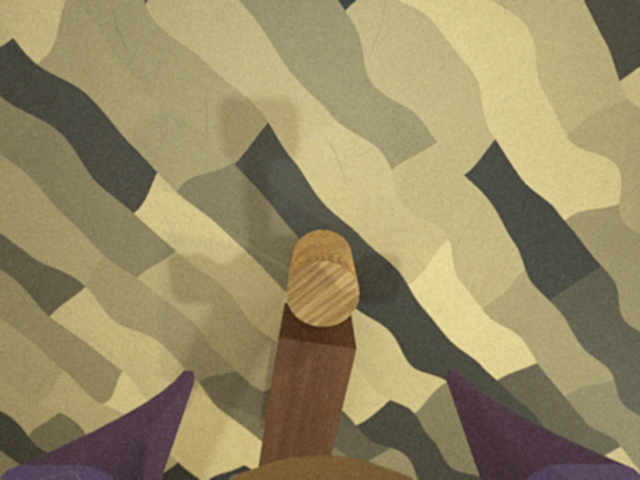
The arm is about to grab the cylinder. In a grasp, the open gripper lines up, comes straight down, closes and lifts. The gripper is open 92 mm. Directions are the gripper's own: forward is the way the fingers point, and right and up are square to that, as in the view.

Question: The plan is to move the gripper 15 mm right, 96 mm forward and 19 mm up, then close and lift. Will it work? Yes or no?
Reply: No

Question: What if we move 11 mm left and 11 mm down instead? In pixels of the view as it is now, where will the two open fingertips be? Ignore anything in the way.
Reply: (168, 399) and (414, 399)

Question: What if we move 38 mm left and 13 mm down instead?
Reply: (98, 404) and (342, 403)
